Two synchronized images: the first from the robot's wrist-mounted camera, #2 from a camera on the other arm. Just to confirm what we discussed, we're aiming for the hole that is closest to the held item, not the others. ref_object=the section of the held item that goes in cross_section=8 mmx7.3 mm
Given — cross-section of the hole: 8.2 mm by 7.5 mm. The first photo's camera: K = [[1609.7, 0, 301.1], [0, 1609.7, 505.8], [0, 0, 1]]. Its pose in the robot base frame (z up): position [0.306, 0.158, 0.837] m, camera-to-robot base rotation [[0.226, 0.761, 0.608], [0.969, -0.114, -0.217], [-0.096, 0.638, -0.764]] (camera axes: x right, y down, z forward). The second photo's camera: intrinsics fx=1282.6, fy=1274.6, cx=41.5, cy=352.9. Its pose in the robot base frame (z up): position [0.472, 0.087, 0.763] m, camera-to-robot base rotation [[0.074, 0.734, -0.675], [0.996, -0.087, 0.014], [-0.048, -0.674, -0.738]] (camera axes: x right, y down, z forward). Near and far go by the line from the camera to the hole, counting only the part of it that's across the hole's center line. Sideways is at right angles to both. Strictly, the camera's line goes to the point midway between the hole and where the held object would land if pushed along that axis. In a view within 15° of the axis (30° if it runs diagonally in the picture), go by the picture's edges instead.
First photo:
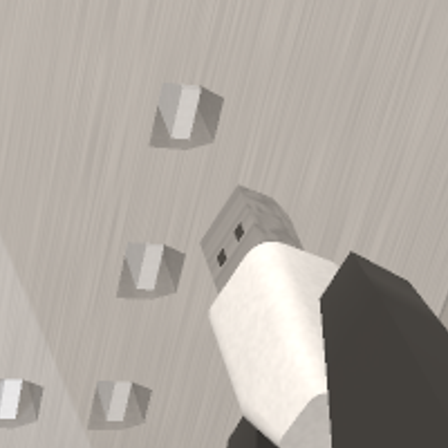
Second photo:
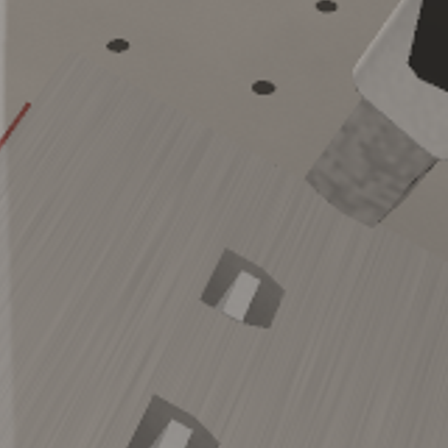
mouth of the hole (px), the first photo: [187, 117]
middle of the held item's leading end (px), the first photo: [246, 223]
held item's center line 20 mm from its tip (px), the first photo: [294, 343]
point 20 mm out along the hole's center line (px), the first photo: [229, 217]
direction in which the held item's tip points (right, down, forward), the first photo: [-0.26, -0.71, 0.66]
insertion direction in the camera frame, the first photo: [-0.27, -0.69, 0.68]
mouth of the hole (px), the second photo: [245, 291]
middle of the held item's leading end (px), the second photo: [357, 187]
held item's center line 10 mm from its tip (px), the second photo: [415, 113]
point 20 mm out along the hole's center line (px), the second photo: [339, 164]
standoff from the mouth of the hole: 19 mm
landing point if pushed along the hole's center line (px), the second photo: [262, 309]
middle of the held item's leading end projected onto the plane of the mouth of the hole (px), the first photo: [205, 127]

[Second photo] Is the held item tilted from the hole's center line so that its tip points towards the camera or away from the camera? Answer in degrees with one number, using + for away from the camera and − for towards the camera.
2

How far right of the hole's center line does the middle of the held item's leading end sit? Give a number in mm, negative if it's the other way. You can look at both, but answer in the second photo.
2

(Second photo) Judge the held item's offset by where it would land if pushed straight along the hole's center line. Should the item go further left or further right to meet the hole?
left

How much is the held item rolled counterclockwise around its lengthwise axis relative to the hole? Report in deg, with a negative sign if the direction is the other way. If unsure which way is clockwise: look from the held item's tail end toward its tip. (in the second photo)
-18

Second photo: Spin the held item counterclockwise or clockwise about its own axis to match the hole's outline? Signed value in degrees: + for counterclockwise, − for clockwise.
18

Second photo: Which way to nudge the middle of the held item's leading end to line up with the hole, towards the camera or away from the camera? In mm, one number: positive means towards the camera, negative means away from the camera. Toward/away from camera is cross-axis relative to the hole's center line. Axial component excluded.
-1
